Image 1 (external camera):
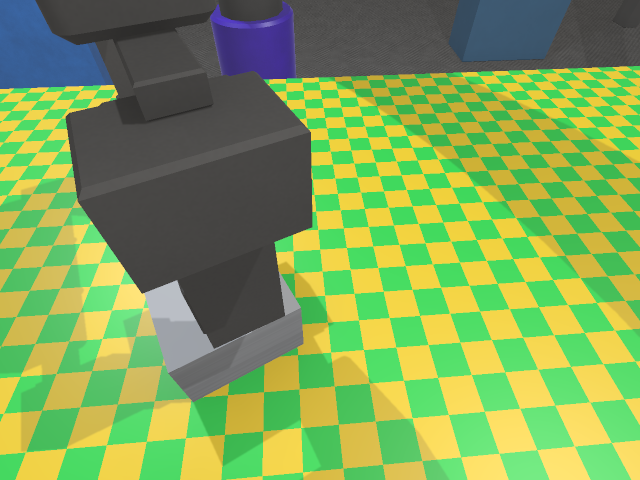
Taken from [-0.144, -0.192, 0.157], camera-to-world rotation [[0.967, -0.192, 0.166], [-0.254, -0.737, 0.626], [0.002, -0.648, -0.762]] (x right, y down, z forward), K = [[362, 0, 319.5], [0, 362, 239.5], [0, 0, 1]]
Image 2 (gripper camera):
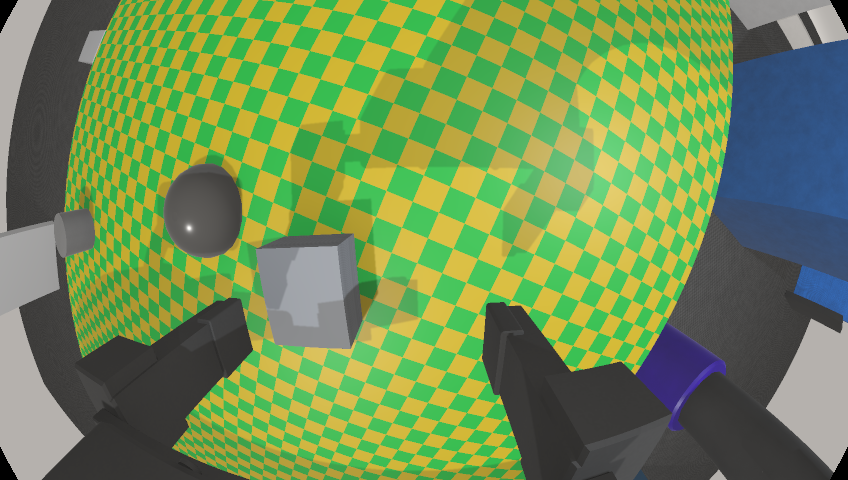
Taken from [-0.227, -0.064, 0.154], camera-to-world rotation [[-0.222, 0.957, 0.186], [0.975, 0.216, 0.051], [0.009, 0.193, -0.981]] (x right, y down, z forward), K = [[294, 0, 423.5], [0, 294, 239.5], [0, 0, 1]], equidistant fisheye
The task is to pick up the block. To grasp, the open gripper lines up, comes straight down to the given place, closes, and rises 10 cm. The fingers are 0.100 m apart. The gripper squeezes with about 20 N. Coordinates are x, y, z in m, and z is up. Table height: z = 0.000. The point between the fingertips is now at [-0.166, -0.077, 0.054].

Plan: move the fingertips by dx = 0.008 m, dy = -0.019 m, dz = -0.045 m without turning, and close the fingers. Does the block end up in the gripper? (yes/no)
yes
